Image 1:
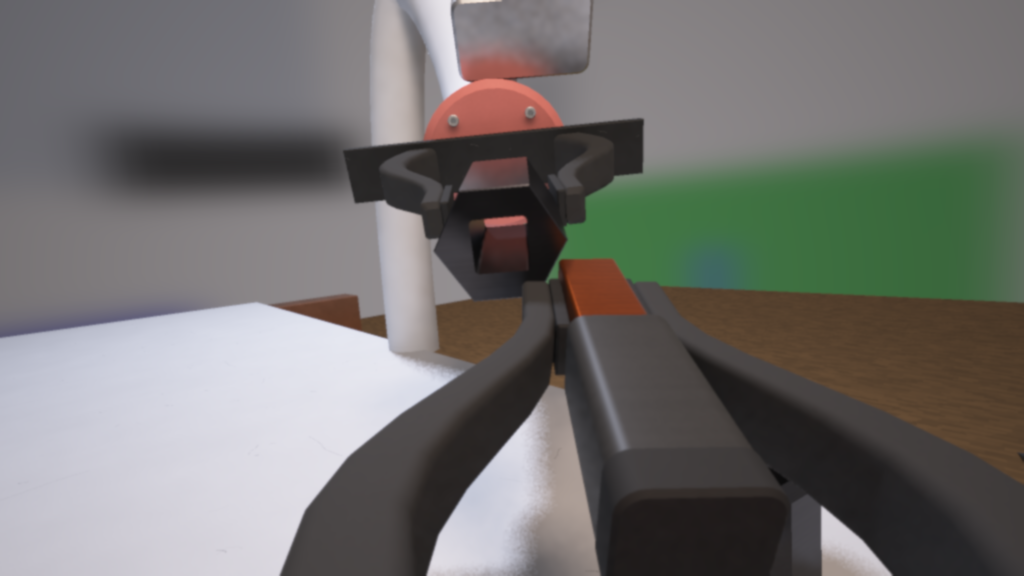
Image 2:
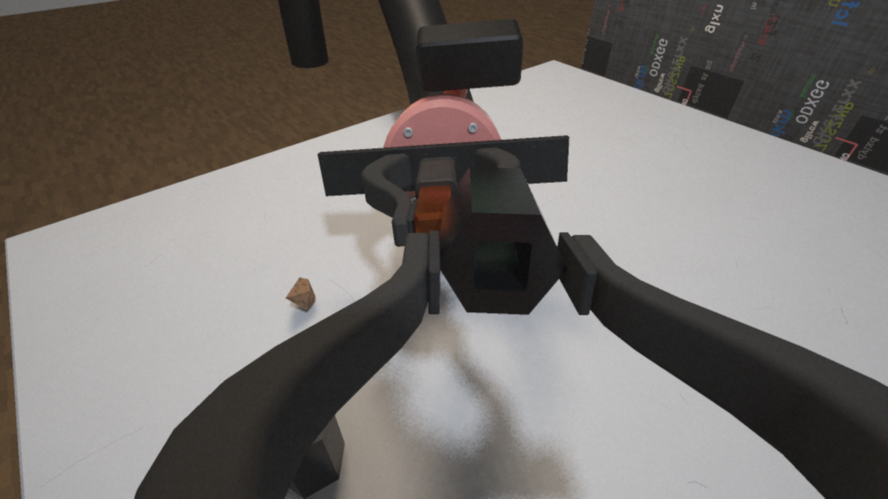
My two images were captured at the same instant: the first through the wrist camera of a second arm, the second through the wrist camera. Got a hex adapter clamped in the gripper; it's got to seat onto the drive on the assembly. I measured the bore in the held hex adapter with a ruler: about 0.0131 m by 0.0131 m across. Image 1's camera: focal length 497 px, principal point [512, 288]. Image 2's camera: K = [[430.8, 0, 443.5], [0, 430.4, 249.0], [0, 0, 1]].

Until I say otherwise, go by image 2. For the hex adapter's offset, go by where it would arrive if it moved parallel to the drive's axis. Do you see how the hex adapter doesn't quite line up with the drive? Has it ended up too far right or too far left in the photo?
It's ended up too far right.

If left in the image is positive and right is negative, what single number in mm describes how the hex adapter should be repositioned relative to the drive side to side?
+20 mm

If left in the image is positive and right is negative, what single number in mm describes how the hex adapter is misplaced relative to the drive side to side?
-20 mm

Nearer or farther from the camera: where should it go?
farther

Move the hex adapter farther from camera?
Yes

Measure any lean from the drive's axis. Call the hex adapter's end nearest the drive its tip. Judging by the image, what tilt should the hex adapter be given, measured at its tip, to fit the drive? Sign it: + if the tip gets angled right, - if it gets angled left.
-2°

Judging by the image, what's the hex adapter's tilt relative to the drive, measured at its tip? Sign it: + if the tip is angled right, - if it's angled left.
2°

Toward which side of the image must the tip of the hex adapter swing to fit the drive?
Left

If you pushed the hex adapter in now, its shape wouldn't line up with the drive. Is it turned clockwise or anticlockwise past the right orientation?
It's turned clockwise past it.
